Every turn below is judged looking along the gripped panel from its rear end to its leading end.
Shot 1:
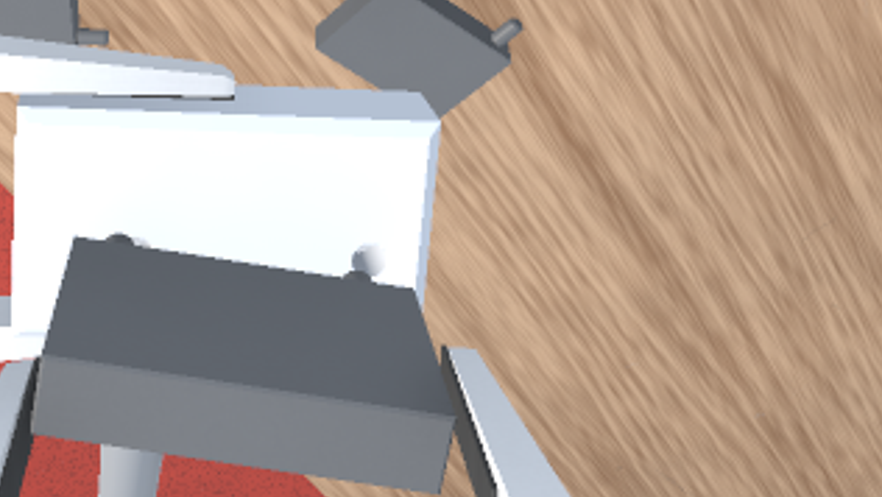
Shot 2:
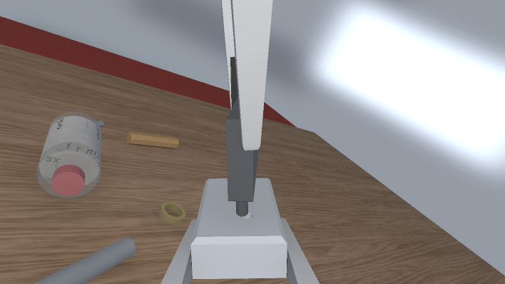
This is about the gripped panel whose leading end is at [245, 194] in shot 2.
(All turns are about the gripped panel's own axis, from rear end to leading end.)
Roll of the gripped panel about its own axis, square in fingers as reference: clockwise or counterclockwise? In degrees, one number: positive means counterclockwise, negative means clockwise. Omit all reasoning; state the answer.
-11
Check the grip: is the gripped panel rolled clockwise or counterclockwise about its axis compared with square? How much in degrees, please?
Clockwise, 11°
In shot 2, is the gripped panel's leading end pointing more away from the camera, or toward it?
Away
